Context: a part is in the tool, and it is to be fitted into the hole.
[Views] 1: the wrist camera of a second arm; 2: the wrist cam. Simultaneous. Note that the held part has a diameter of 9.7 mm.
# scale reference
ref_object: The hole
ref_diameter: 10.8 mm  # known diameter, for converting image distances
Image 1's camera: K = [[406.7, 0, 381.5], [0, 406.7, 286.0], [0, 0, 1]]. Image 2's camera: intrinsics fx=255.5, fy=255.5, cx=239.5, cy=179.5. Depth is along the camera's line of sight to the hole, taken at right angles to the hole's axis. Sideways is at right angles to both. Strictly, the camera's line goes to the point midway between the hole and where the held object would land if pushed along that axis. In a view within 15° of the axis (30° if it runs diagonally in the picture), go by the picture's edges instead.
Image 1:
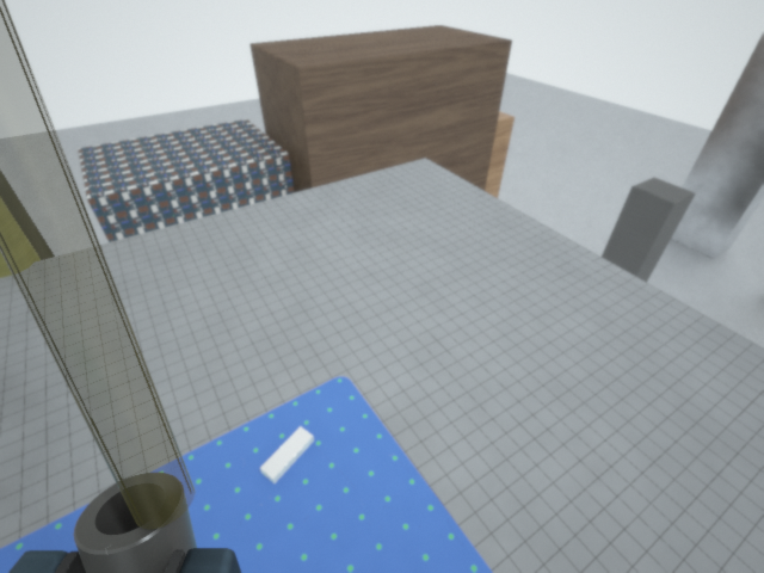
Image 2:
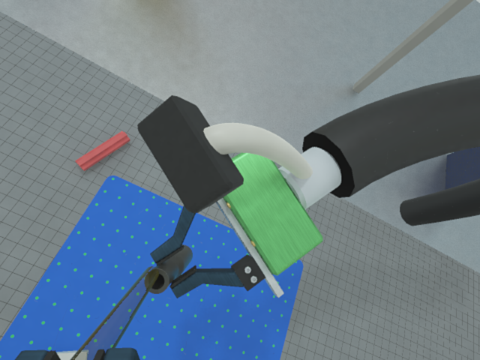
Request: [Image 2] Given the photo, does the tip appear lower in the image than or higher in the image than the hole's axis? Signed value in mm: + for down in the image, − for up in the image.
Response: -5.4

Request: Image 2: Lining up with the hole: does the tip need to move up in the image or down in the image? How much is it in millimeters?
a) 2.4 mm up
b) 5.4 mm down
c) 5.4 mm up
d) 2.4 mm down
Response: b

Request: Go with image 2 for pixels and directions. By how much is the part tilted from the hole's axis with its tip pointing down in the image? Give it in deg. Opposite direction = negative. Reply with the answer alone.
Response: -1

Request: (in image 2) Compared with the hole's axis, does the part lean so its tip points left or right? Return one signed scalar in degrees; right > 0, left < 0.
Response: -6

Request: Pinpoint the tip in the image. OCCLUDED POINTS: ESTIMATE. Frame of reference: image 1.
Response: (165, 502)

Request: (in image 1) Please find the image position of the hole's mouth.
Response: (131, 507)

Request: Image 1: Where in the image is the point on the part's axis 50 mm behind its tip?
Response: (44, 228)

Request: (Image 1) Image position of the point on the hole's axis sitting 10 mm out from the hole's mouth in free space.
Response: (118, 462)

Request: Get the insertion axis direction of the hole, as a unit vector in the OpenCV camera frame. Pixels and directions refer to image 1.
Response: [0.01, 0.94, 0.34]

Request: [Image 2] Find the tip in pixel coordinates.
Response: (151, 273)

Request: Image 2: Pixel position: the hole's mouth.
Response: (156, 281)

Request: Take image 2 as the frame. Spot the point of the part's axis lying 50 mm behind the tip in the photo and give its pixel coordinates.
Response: (131, 302)

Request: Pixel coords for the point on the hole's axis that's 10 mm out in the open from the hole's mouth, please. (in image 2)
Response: (152, 285)

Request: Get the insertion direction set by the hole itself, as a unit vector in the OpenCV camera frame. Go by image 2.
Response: [-0.04, 0.10, 0.99]

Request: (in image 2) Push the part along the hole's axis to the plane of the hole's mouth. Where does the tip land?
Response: (152, 273)

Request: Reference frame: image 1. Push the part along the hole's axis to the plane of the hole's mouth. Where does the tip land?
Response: (166, 507)

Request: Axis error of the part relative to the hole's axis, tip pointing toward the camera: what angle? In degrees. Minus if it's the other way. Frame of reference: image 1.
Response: -1
